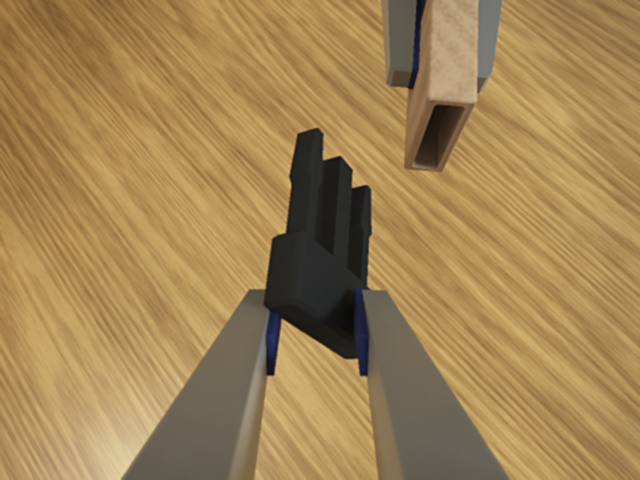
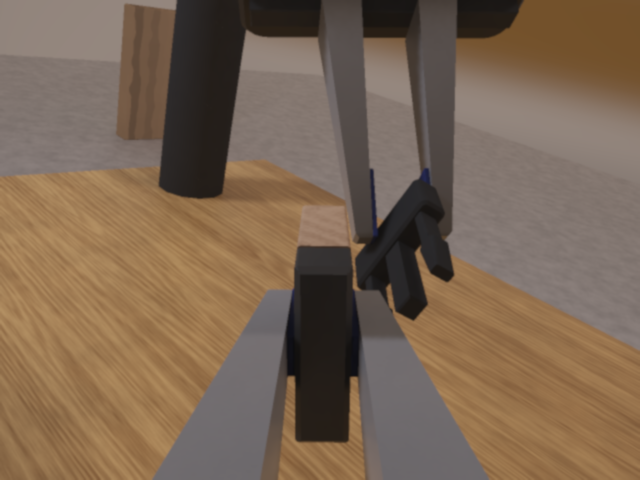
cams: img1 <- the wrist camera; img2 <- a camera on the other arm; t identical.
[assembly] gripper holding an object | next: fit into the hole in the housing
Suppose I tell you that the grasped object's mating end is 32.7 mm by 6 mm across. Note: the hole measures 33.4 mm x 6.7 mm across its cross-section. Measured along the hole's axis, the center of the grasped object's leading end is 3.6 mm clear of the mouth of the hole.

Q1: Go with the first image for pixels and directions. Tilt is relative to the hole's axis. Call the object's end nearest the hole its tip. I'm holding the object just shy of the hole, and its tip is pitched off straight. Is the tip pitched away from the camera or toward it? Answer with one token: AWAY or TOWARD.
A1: AWAY
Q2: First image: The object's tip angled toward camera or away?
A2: away
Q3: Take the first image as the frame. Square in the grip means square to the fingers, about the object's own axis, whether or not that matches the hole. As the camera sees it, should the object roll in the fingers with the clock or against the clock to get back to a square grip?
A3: with the clock
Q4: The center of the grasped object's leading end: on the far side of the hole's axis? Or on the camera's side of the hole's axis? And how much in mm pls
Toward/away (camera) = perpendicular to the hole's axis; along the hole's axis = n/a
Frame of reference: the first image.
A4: 8.5 mm to the far side
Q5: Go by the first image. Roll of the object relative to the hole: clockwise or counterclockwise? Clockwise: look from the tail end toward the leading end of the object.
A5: counterclockwise
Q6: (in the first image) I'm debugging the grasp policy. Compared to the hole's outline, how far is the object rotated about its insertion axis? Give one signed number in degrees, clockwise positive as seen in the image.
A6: -31.2°
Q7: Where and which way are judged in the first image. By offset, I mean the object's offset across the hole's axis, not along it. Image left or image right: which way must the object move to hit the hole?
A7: Image right
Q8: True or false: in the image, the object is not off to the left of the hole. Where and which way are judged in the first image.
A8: False
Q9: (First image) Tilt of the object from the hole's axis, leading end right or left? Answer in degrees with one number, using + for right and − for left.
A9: -1.2
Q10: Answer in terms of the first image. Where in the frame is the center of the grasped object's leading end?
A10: [336, 163]
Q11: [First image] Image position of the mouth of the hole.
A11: [435, 140]
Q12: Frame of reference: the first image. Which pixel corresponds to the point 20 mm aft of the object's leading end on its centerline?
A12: [331, 232]
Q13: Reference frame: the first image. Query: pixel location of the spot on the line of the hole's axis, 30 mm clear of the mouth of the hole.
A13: [431, 260]
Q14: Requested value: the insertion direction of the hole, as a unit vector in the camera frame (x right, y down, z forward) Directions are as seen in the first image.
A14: [0.09, -0.95, 0.29]
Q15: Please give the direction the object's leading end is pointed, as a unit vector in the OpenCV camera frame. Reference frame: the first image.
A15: [0.08, -0.88, 0.47]
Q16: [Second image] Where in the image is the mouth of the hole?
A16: [323, 276]
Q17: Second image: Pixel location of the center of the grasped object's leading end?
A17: [411, 309]
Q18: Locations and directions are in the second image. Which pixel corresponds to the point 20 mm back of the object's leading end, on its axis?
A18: [403, 268]
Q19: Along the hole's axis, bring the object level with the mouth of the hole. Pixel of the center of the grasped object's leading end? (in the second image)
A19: [413, 315]
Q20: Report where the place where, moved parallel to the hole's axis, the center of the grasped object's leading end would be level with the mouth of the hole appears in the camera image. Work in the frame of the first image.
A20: [337, 151]
